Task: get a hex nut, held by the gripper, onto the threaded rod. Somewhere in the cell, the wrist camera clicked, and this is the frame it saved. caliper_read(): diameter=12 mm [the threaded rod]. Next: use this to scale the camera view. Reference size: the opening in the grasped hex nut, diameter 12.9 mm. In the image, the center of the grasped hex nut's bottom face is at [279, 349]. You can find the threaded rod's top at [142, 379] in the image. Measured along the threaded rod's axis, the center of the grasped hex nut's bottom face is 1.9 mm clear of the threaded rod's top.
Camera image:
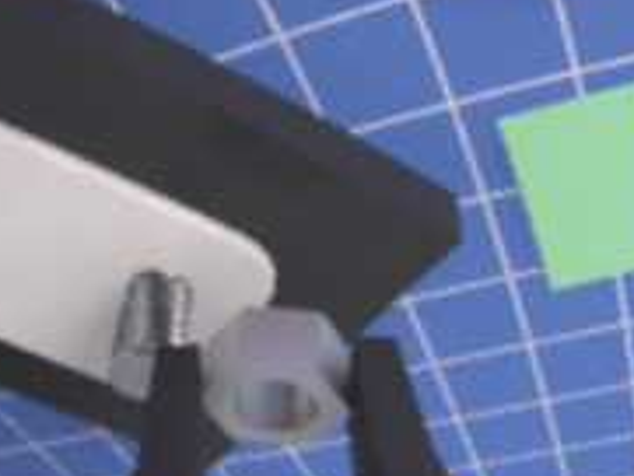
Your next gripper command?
Swing the hex nut's back end 2 degrees towards the camera, pivoting on its leading end. Shift the hex nut 20.3 mm left and 14.4 mm away from the camera. Then push it straight on.

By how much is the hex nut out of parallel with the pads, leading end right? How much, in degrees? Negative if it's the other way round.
9
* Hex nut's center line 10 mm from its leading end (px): [273, 405]
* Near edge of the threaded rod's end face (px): [143, 357]
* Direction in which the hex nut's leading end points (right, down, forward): [0.13, -0.81, 0.58]
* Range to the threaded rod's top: 14.4 cm
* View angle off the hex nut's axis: 52 degrees
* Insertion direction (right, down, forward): [0.10, -0.79, 0.61]
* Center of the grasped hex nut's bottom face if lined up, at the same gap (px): [140, 388]
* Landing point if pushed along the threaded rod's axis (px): [280, 340]
